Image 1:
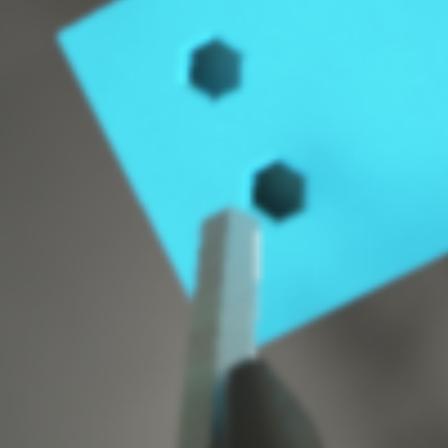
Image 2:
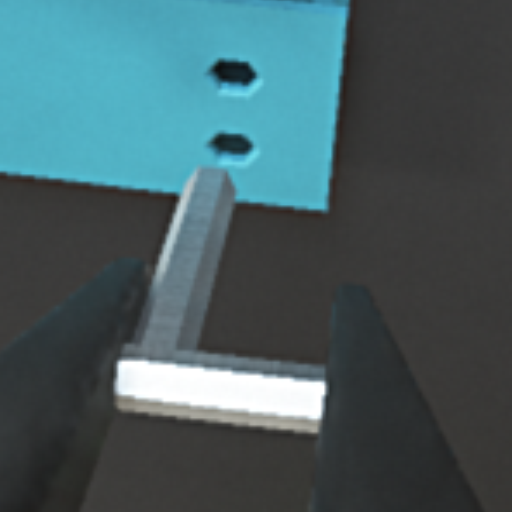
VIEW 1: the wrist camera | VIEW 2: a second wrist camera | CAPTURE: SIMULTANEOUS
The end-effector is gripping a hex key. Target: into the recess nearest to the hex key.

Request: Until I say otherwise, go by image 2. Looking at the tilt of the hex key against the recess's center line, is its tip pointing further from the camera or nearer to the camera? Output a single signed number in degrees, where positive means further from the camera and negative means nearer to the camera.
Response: 27.5
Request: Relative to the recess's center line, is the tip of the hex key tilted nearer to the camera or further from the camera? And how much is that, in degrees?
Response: Further, 27.5 degrees
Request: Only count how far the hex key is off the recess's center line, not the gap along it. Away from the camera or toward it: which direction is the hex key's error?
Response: Toward the camera.
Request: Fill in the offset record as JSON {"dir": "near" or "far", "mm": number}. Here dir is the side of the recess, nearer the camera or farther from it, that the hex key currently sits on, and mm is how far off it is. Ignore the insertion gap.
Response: {"dir": "near", "mm": 2.6}
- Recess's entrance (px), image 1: [274, 191]
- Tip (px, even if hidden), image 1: [231, 231]
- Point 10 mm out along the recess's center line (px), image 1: [251, 198]
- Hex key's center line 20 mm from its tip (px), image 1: [222, 337]
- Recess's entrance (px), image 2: [233, 78]
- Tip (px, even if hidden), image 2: [211, 186]
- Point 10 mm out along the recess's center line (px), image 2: [223, 130]
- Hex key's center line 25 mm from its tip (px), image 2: [186, 271]
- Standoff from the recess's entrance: 22.1 mm
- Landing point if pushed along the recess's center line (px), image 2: [234, 66]
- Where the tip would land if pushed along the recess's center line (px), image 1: [284, 211]
